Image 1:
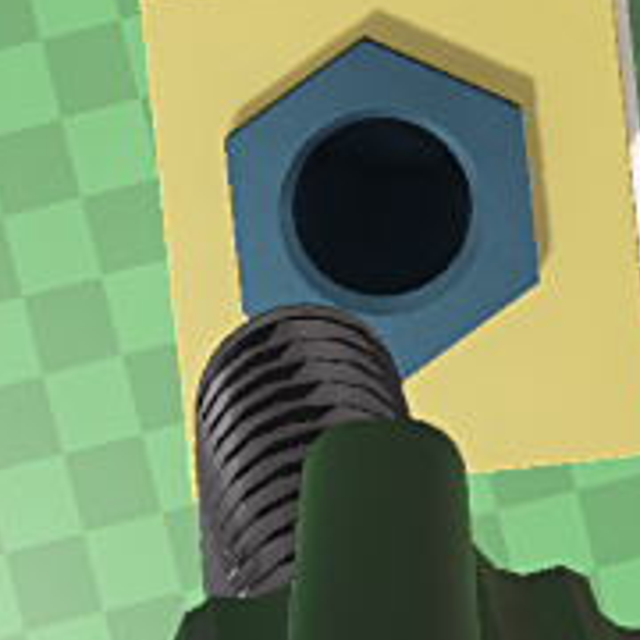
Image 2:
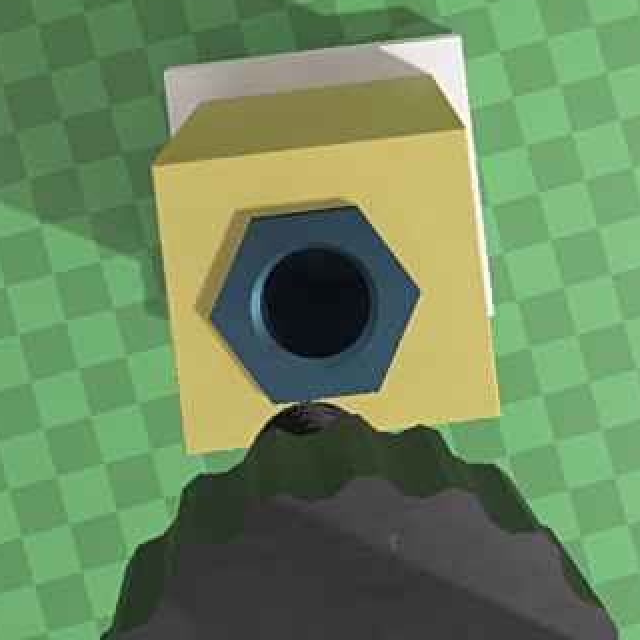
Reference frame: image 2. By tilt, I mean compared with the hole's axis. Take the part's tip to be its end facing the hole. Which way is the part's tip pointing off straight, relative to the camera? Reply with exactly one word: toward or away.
away

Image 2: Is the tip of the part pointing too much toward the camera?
No

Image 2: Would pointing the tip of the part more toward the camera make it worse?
No

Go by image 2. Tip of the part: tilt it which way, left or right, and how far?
5.0° to the right

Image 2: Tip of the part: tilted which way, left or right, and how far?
5.0° to the left

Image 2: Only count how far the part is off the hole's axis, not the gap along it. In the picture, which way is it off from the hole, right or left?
right

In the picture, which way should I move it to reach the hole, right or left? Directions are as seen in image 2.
left

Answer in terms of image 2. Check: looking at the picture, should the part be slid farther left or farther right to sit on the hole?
Farther left

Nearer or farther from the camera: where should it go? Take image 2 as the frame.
nearer
